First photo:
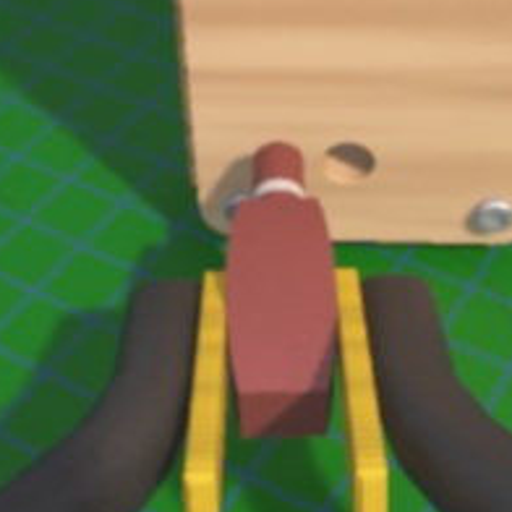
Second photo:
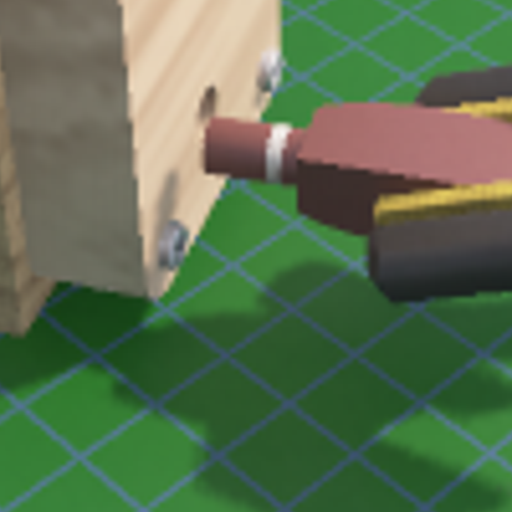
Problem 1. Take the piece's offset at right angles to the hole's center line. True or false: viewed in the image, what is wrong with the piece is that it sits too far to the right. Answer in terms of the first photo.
False

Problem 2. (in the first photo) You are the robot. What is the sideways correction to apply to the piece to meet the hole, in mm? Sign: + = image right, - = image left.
+8.0 mm

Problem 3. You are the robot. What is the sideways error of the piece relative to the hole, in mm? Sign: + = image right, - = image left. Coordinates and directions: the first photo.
-8.0 mm

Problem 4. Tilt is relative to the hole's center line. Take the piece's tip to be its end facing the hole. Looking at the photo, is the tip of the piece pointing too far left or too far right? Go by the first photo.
It's pointing too far left.

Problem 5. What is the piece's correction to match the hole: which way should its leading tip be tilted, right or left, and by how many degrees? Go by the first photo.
Right, 3.8 degrees

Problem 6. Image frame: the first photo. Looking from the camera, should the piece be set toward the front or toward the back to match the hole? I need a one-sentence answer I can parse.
It should be set toward the back.

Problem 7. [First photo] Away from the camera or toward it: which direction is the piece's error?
Toward the camera.

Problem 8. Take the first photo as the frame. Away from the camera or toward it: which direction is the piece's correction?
Away from the camera.
